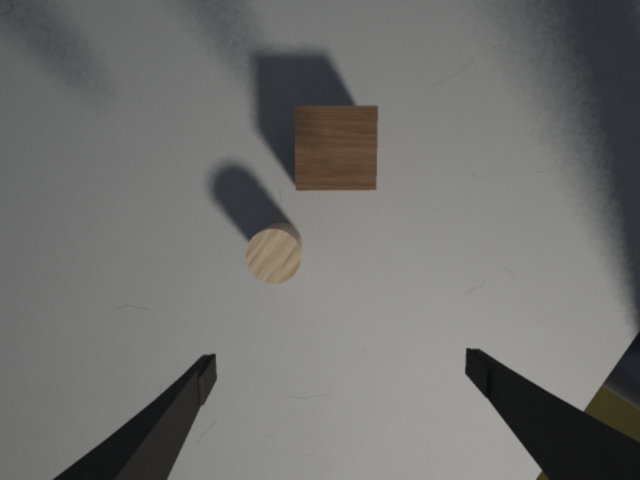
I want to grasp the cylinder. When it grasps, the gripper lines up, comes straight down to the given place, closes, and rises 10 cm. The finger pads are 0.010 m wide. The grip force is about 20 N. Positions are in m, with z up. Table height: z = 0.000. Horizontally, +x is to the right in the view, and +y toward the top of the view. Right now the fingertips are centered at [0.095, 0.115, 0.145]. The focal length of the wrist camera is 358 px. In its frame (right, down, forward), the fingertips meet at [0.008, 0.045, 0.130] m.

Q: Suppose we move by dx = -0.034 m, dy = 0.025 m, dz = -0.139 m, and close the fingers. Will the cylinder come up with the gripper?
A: Yes

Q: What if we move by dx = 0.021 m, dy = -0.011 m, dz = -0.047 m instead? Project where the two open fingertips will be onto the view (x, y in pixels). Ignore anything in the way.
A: [285, 341] and [465, 337]

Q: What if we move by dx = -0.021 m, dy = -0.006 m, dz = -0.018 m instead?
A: [177, 359] and [395, 354]

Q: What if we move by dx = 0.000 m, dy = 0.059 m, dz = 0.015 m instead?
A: [196, 202] and [496, 198]
